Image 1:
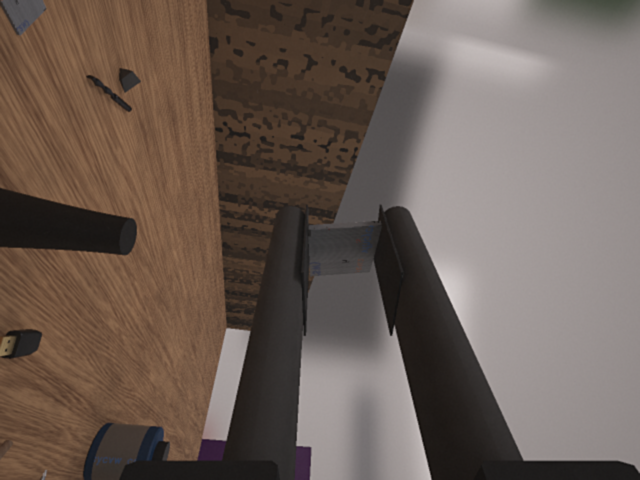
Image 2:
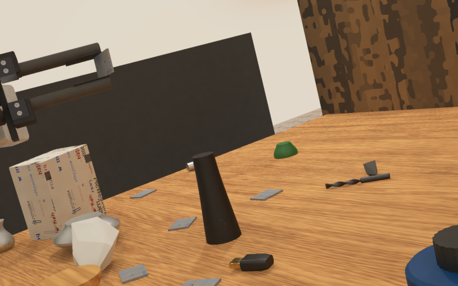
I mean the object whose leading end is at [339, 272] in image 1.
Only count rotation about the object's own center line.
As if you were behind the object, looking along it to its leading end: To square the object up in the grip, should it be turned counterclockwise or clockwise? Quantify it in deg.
Clockwise, 4.6 deg

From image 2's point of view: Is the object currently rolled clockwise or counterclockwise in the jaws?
Clockwise

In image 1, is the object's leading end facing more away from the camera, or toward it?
Away
